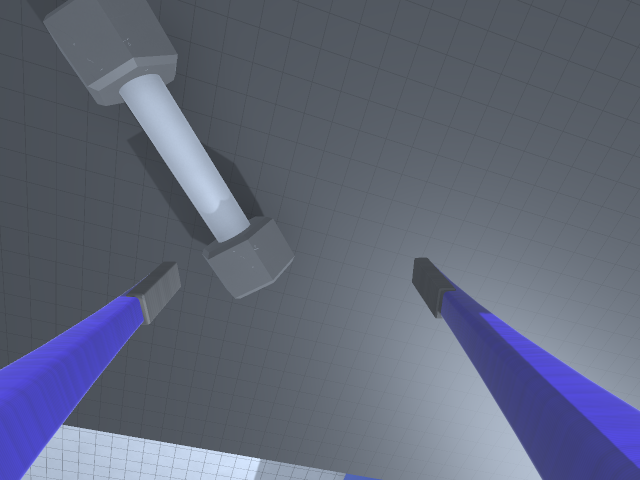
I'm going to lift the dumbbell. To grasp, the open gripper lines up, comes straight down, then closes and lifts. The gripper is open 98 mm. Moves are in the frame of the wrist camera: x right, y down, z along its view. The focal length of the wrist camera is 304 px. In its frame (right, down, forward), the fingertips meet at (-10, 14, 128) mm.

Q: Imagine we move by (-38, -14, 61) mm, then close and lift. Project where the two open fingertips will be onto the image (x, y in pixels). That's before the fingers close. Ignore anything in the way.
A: (163, 239) and (322, 237)

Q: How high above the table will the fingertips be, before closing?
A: 40 mm

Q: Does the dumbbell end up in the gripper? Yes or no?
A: No

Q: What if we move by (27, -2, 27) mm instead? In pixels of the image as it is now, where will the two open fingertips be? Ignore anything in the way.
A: (257, 264) and (449, 261)

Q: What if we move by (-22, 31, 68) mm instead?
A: (193, 311) and (346, 308)
